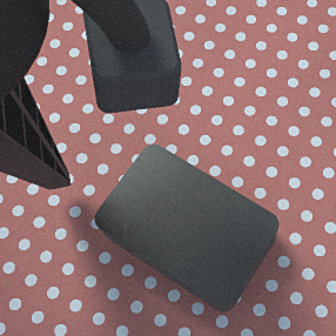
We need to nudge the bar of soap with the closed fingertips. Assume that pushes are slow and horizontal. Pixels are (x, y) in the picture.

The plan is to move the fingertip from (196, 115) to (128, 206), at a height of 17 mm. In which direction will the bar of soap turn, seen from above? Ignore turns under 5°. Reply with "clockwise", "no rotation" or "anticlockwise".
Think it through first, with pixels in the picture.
In the picture, it goes mostly down.
The center of mass is at (188, 227). Projected to the push's height, it's at (187, 223).
The push's line passes left of the center of mass.
Pushing down, left of the center of mass, turns it counterclockwise.
Answer: anticlockwise
